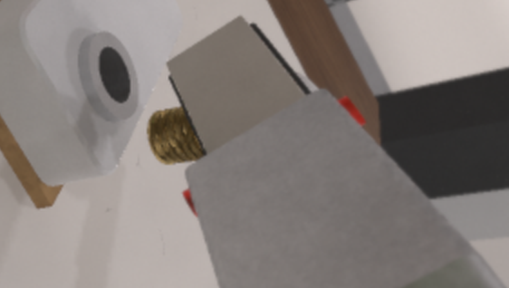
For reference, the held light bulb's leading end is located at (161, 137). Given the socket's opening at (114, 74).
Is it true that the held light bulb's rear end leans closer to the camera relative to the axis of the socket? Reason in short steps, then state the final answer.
Leading end at (161, 137)
10 mm back along its center line: (196, 131)
If it were straight, that would be at (198, 129)
The difference has a component of 1.8 px closer to the camera
At about 1.71 px/mm, that's 1.8 / 1.71 = 1.1 mm
Its rear end leans asin(1.1 / 10) = 6° that way, so its leading end points farther from the camera
=> yes
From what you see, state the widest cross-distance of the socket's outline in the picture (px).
59
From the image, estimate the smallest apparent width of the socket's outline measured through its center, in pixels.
28
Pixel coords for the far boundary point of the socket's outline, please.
(128, 72)
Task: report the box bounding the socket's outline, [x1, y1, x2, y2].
[98, 46, 130, 103]
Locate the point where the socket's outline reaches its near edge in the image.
(100, 77)
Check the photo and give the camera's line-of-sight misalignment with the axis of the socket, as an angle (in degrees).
61
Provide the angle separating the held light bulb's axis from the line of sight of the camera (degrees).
57
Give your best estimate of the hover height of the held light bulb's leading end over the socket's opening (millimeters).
8.0
